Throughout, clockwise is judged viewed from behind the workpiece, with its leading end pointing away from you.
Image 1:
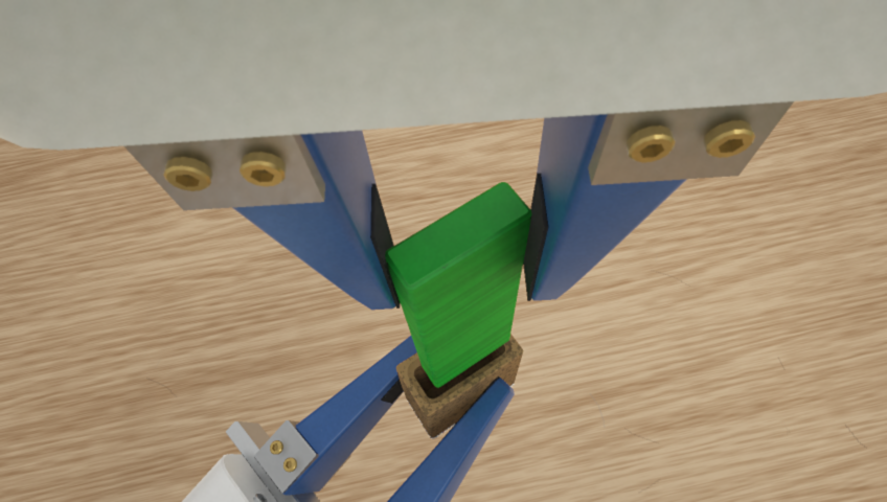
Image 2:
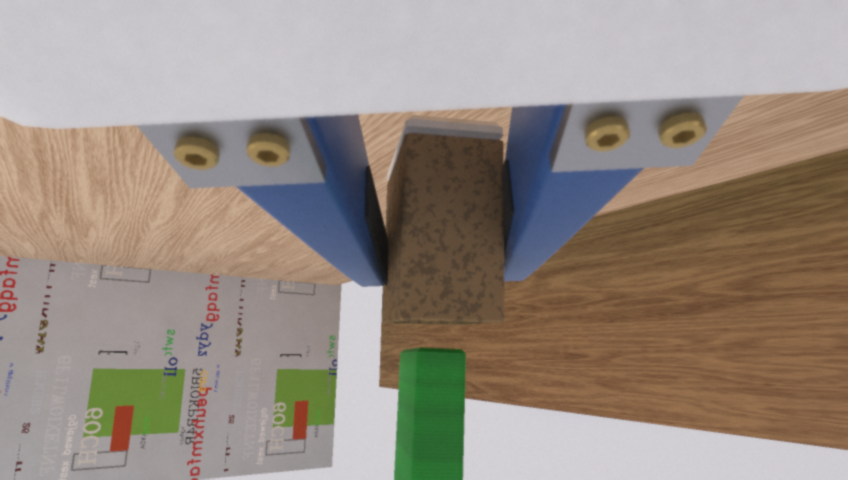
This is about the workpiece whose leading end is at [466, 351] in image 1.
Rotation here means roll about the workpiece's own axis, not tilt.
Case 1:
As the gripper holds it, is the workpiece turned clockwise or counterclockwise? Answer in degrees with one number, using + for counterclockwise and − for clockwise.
31
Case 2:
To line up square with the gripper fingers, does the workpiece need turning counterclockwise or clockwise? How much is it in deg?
clockwise, 31°
